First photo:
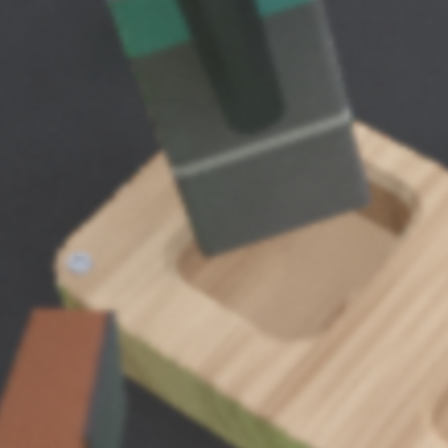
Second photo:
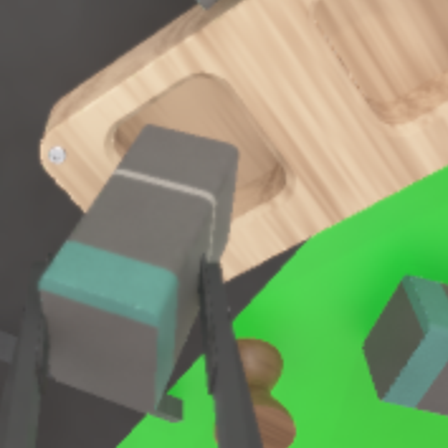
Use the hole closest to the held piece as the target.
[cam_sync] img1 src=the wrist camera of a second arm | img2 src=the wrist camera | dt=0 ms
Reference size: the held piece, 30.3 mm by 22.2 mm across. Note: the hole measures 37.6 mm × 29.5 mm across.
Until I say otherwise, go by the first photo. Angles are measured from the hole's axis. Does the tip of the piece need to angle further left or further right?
Further left
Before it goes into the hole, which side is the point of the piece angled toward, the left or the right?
It's angled toward the right.
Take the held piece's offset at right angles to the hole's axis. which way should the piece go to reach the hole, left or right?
right
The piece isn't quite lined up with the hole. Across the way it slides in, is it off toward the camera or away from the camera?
away
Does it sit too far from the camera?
Yes.
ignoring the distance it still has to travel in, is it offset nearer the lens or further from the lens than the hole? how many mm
further from the lens, 2.7 mm
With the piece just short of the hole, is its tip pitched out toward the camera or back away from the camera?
Out toward the camera
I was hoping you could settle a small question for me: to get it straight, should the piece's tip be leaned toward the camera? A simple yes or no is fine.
No
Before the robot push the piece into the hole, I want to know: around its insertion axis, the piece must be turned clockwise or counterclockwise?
Counterclockwise
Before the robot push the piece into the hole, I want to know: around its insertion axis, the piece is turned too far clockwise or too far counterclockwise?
Too far clockwise
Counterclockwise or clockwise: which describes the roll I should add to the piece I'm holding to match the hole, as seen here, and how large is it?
Counterclockwise, 38.6°.
